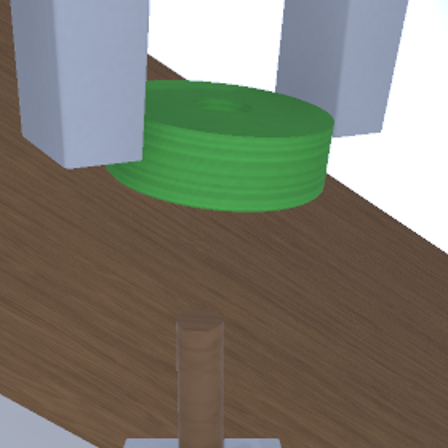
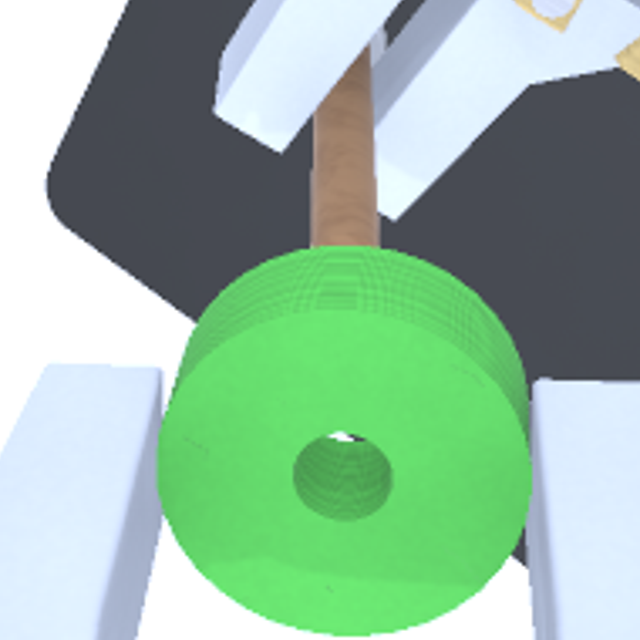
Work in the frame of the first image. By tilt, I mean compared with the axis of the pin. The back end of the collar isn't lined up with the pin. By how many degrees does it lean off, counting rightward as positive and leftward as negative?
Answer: +7°

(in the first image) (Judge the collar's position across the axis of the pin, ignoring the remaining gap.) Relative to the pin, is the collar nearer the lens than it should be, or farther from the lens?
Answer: Nearer

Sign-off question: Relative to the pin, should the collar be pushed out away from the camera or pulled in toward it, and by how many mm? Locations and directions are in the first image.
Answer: Out away from the camera, 3.8 mm

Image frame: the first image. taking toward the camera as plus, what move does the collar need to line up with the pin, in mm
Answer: -3.8 mm

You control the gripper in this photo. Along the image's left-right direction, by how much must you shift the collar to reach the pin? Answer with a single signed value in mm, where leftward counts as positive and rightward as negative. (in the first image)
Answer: +2.1 mm

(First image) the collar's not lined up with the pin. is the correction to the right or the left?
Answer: to the left
